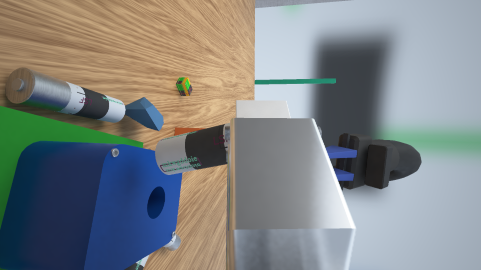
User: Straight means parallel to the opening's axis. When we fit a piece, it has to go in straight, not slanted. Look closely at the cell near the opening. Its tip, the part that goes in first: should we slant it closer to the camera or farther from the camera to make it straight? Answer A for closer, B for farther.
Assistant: A

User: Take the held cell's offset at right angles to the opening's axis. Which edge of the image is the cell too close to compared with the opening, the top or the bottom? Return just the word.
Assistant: top

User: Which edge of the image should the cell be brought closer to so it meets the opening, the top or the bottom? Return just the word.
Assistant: bottom

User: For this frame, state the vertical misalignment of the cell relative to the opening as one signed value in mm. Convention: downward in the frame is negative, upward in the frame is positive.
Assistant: +28.7 mm

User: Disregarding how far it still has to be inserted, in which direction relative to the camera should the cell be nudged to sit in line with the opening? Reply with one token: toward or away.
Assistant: away

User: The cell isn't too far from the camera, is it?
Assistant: No, it isn't.

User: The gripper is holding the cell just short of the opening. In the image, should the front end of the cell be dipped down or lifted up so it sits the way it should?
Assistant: up

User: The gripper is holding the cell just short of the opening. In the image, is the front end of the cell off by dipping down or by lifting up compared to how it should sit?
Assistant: down
